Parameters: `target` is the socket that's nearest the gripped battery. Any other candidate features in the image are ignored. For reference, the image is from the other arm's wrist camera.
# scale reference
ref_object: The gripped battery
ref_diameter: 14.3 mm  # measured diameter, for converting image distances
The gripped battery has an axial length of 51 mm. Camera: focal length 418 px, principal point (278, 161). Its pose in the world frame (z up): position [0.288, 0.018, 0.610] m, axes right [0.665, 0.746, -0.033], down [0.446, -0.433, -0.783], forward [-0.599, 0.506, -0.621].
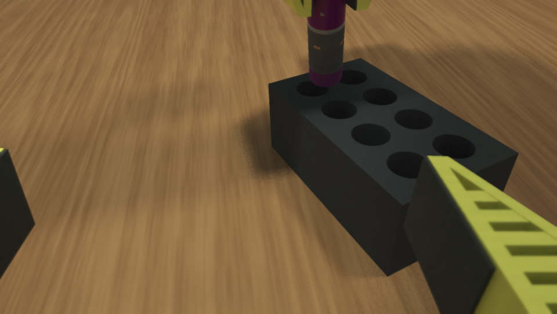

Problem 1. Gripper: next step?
Swing the gripped battery's upper end 19.2° away from the viewer, pivoting on its bottom. Move the gripped battery 0.56 cm to the left and 0.11 cm away from the viewer. Then slide it straight in.

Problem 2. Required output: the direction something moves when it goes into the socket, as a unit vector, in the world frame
[0.00, 0.00, -1.00]

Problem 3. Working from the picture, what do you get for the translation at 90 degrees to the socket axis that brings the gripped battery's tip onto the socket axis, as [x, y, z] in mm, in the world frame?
[-4.8, -3.0, 0.0]

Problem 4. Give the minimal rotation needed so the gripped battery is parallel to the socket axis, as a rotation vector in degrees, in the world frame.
[-15, -12, 0]

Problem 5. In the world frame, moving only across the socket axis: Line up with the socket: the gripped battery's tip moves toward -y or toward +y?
-y

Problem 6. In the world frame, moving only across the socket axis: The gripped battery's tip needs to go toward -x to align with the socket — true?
Yes
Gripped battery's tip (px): (325, 75)
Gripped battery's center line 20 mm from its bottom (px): (325, 39)
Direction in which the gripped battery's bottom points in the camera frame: [0.09, 0.54, 0.84]
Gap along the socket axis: 0.70 cm
